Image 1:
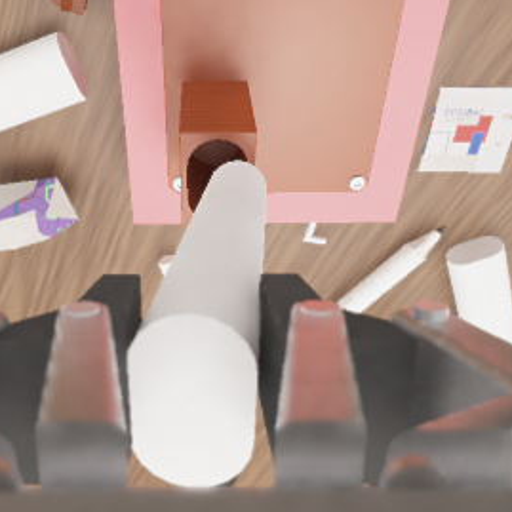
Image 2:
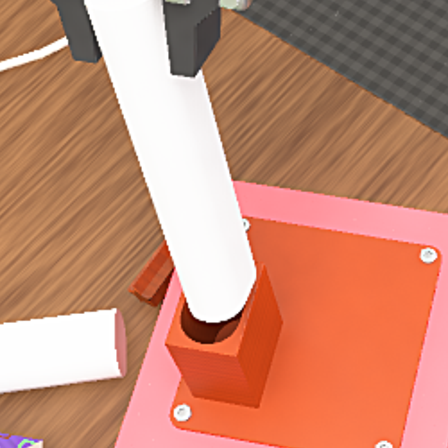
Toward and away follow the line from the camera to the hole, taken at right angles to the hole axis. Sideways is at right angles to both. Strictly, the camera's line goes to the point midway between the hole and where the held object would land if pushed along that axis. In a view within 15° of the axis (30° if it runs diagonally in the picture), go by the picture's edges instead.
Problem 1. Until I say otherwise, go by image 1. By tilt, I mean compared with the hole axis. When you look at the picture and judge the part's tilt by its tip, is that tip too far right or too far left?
The tip is too far right.

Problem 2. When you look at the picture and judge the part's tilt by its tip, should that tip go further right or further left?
The tip should go further left.

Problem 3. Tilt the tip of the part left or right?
Left

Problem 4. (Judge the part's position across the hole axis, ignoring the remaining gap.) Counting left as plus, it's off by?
-6.0 mm

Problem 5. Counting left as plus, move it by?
6.0 mm

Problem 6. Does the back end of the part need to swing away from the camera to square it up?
Yes

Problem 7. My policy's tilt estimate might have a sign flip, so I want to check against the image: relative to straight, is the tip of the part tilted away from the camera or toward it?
The tip is tilted away from the camera.

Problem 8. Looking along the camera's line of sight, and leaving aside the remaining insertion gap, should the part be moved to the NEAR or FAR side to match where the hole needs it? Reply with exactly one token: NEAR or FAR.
NEAR
